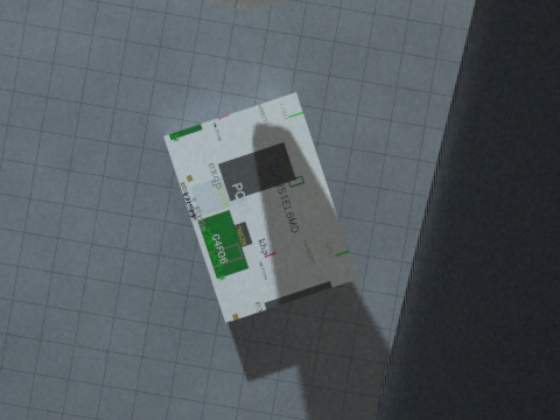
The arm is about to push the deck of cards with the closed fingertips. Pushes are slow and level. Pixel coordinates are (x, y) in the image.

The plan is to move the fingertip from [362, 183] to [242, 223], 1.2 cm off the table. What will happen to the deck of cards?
It slides, and turns clockwise by about 20° (seen from above).
